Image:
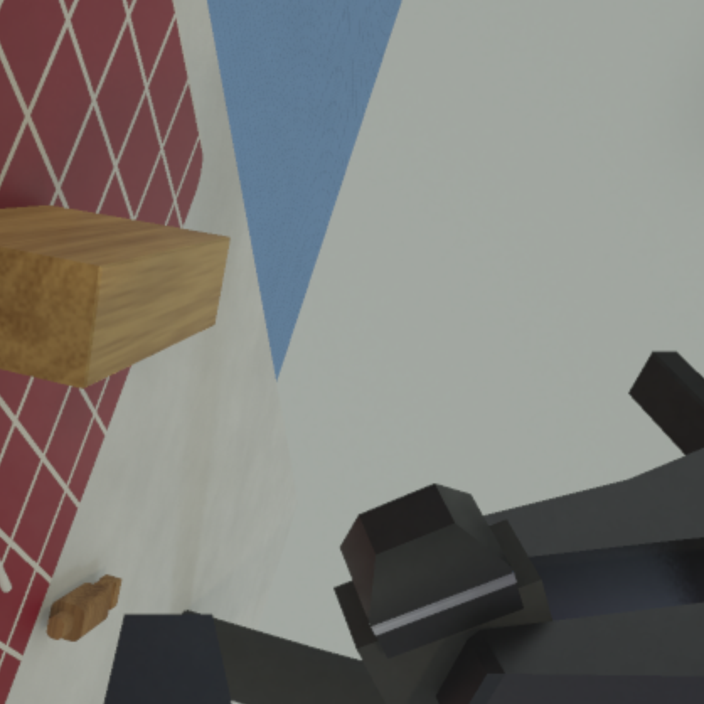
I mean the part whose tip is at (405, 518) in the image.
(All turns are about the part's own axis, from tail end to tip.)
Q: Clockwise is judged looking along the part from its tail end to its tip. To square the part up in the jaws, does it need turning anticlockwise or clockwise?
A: Clockwise
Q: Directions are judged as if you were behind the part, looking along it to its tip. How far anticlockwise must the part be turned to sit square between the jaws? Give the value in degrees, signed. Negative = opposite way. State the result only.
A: -3
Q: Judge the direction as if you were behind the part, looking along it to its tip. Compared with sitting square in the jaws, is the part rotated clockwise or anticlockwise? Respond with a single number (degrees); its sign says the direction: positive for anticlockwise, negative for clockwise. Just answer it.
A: 3
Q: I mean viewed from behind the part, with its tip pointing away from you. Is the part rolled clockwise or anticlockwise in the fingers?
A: Anticlockwise
